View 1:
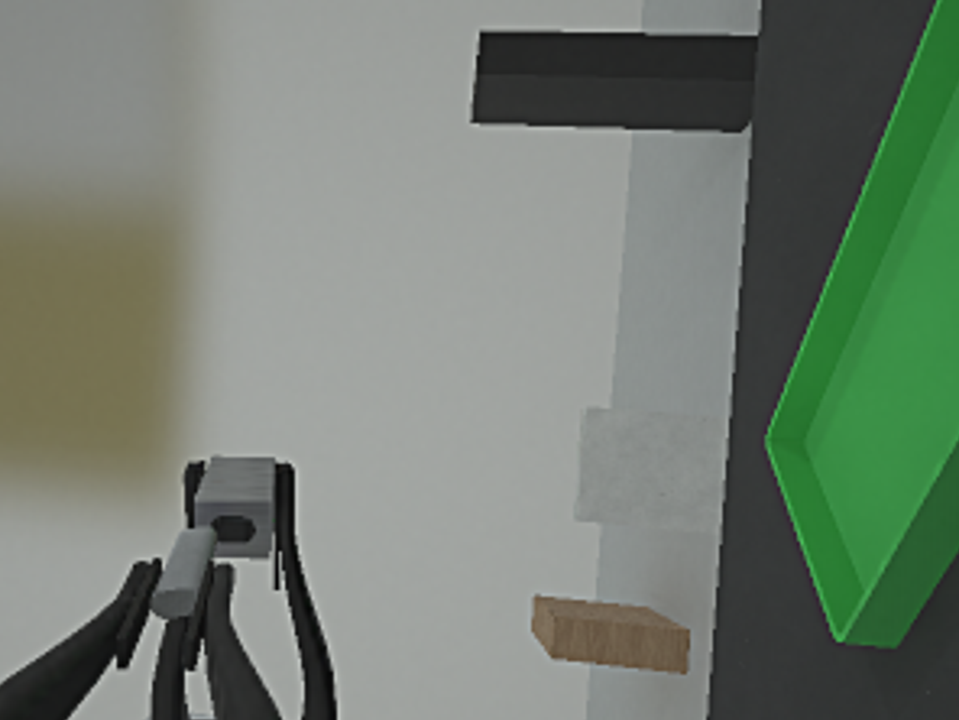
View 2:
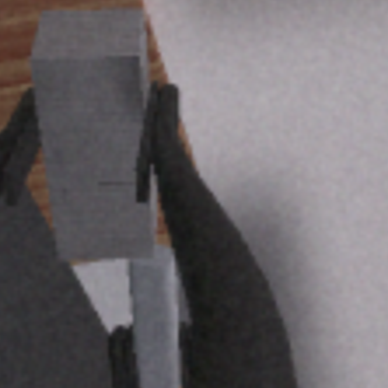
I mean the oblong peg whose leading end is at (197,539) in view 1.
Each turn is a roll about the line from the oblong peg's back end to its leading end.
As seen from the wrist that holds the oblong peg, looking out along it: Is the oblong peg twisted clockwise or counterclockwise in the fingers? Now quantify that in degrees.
10° counterclockwise
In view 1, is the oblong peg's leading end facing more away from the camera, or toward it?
Away
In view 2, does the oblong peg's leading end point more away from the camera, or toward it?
Toward
